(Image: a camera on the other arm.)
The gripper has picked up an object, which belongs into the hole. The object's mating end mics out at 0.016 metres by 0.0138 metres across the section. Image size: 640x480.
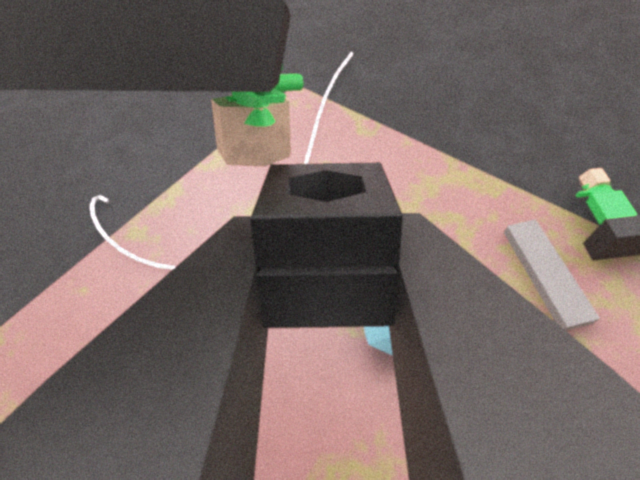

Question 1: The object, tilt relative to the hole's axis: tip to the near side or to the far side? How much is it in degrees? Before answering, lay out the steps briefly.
If it were straight, the object would be seen about 74° from end-on
It's seen about 72° from end-on
Its rear end leans 74 - 72 = 2° to the near side, so its tip points to the far side
Answer: Far side, 2 degrees
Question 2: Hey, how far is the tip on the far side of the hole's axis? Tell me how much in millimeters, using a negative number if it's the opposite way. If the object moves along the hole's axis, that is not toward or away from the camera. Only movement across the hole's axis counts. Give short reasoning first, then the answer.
Tip at (254, 155), hole at (325, 184)
Gap along the axis ≈ 1.5 mm
Pushed straight in, it lands at (254, 162)
Its miss has a component of 25.7 px to the far side
Scale that way ≈ 1.66 px/mm
Offset = 25.7 / 1.66 = 15.5 mm
Answer: 15.5
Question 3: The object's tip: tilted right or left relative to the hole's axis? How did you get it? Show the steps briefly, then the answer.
Tip at (254, 155)
10 mm back along its center line: (250, 107)
If it were straight, that would be at (249, 107)
The difference has a component of 1.4 px right
At about 5.0 px/mm, that's 1.4 / 5.0 = 0.3 mm
Its rear end leans asin(0.3 / 10) = 2° that way, so its tip points left
Answer: Left
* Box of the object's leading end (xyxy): [220, 146, 287, 166]
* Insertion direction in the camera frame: [0.02, 0.89, 0.46]
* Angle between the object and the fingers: 77 degrees
